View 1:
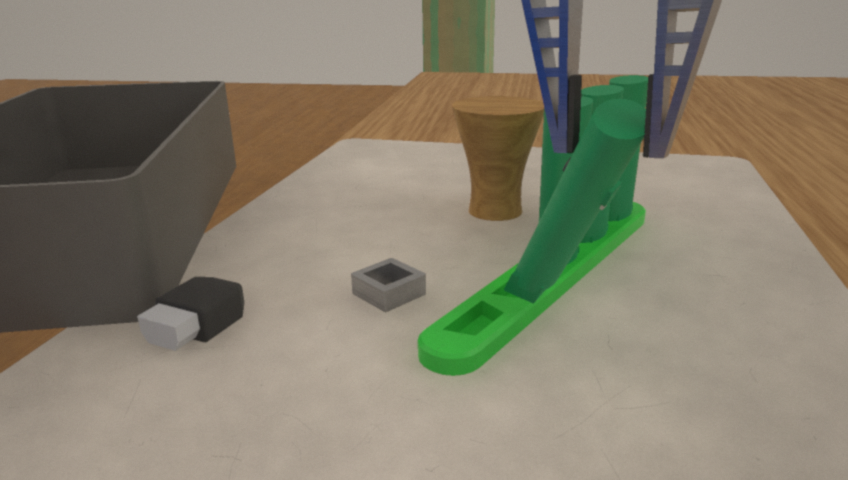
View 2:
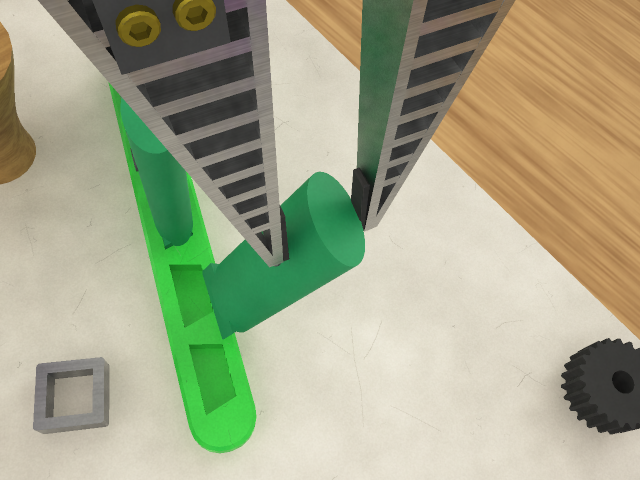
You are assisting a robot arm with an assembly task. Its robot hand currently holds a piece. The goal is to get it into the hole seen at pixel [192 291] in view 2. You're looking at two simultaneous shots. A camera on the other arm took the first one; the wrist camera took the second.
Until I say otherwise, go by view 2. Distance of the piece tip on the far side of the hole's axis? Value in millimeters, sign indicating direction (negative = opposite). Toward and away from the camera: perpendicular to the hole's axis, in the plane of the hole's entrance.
-10.2
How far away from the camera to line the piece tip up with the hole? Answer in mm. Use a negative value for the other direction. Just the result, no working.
10.2
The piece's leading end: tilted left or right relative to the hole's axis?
left
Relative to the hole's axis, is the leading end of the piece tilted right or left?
left
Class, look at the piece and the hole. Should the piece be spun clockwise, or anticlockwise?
clockwise
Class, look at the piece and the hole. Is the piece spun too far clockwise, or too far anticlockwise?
anticlockwise
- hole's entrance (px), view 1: [520, 285]
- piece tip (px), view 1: [532, 282]
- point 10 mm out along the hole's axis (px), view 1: [521, 263]
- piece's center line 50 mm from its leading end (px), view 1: [585, 185]
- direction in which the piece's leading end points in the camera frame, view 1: [-0.25, 0.71, 0.66]
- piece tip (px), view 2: [225, 302]
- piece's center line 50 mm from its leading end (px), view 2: [288, 254]
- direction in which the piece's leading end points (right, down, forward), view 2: [-0.53, 0.39, 0.76]
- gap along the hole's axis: 9.3 mm
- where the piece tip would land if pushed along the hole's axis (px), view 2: [226, 310]
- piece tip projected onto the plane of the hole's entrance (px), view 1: [530, 303]
